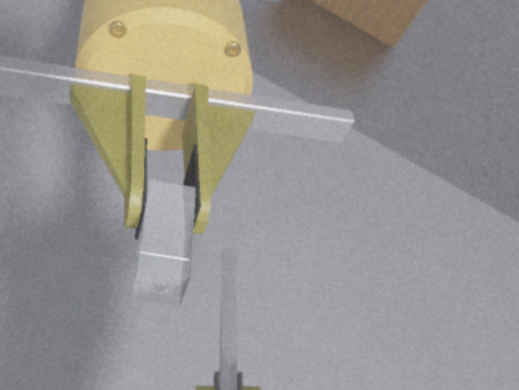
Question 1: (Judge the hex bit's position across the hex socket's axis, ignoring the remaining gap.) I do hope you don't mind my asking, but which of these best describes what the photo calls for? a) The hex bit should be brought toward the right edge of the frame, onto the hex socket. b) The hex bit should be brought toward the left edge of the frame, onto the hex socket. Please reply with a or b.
b
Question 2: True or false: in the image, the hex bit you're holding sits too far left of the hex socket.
False
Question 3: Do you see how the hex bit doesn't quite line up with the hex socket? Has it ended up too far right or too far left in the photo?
It's ended up too far right.
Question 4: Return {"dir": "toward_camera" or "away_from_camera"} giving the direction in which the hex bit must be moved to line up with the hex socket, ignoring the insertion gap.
{"dir": "away_from_camera"}
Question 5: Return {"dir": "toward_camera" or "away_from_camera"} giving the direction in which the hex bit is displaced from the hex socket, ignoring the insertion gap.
{"dir": "toward_camera"}
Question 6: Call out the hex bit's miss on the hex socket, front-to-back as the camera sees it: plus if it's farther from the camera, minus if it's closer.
-20.7 mm
